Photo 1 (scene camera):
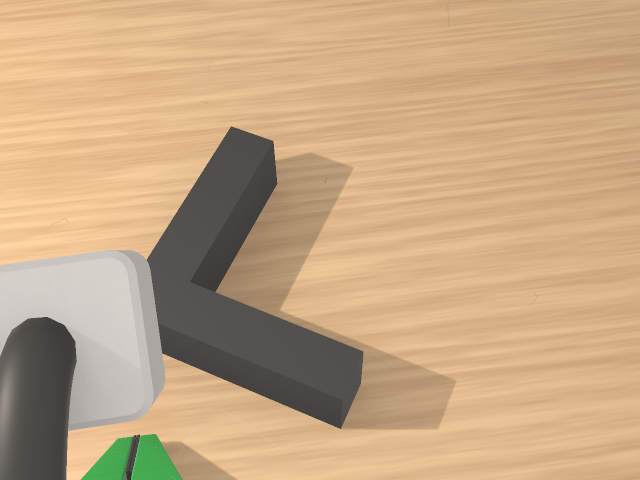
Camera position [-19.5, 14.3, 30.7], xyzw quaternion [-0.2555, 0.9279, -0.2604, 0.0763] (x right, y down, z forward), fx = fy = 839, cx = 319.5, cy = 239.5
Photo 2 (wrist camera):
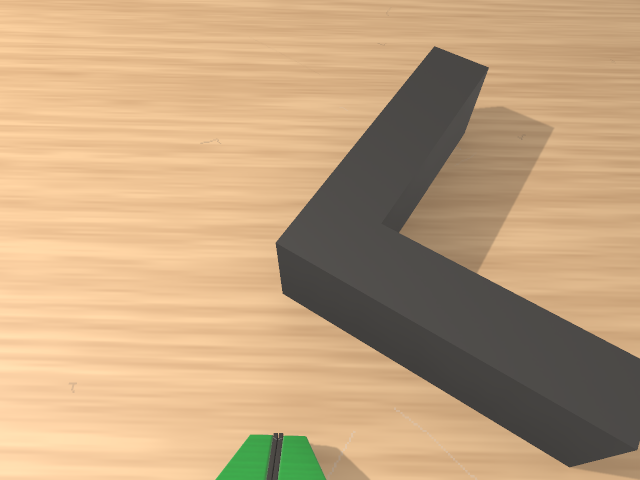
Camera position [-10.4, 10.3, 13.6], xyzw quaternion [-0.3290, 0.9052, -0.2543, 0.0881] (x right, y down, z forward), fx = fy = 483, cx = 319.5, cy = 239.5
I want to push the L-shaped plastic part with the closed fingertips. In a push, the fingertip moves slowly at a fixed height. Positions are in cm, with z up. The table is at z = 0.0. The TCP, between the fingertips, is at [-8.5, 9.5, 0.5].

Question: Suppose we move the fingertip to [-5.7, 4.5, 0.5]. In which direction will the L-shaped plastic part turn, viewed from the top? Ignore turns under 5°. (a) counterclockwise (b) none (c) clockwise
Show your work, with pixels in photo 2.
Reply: The push goes from [278, 445] to [321, 252].
In photo 2, it goes mostly up.
The center of mass is at [421, 241]. Projected to the push's height, it's at [415, 258].
The push's line passes left of the center of mass.
Pushing up, left of the center of mass, turns it clockwise.
Answer: c
